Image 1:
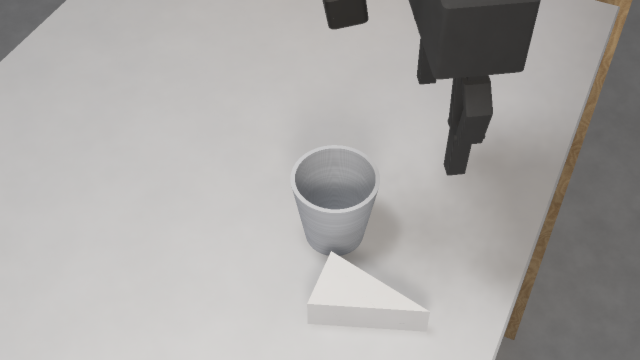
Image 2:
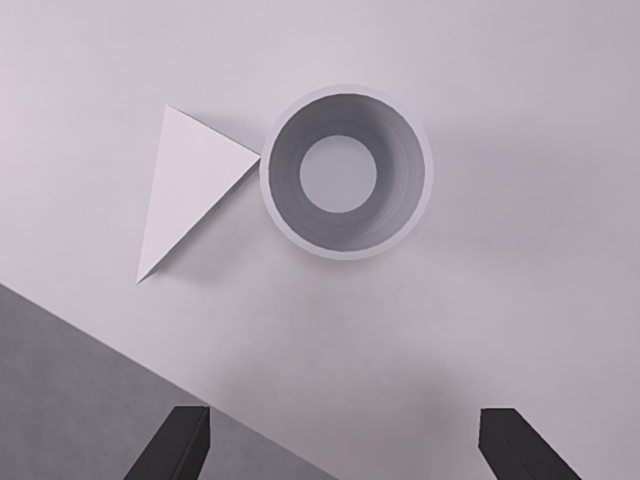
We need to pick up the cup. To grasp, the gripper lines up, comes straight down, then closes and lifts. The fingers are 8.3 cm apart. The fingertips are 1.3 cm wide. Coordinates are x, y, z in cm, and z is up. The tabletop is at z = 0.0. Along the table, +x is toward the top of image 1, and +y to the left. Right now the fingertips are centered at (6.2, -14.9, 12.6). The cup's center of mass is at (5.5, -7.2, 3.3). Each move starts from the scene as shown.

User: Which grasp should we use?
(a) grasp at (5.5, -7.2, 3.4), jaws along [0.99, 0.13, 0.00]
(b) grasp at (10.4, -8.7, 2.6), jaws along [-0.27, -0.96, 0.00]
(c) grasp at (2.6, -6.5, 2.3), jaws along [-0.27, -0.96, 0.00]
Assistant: (a)

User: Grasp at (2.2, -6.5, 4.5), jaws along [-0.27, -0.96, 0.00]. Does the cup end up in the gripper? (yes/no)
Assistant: no

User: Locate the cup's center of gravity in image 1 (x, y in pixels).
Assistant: (334, 208)

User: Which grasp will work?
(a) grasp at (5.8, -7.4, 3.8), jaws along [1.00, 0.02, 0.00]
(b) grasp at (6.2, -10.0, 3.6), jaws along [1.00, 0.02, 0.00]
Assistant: (a)

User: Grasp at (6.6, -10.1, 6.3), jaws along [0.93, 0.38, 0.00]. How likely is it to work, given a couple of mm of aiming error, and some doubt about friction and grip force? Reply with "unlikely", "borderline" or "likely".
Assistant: unlikely

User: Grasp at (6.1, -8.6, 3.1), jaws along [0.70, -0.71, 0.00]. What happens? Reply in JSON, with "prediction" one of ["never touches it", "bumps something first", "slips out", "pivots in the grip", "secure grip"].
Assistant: {"prediction": "bumps something first"}
